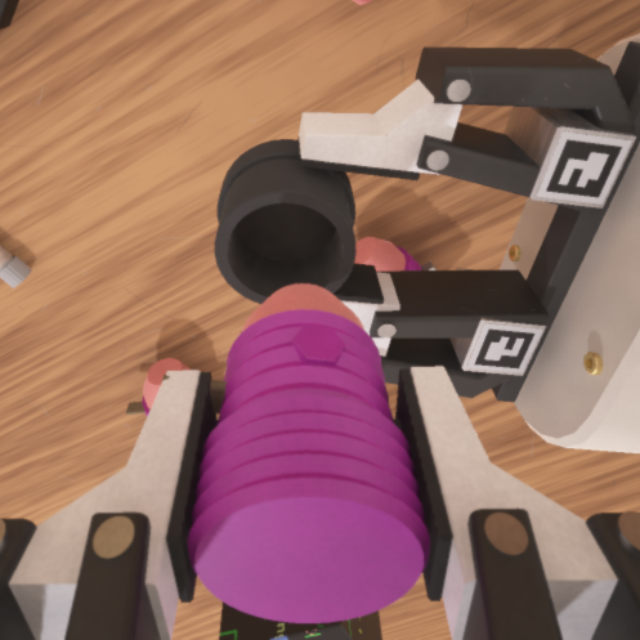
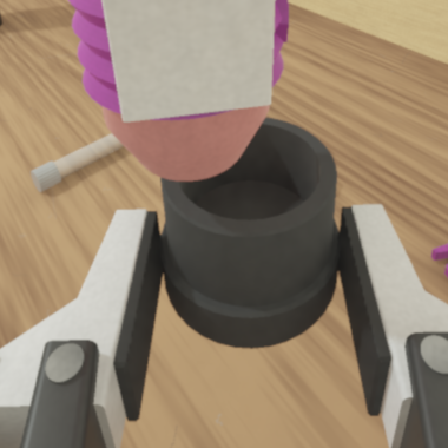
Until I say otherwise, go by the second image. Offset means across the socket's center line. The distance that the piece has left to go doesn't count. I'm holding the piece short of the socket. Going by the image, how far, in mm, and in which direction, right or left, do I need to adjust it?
9.1 mm, right
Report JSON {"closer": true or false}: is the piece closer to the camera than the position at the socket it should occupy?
{"closer": true}
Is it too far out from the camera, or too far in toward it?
Too far in toward the camera, 4.3 mm.
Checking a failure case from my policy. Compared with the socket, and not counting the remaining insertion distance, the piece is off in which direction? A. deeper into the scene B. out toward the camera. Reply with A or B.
B
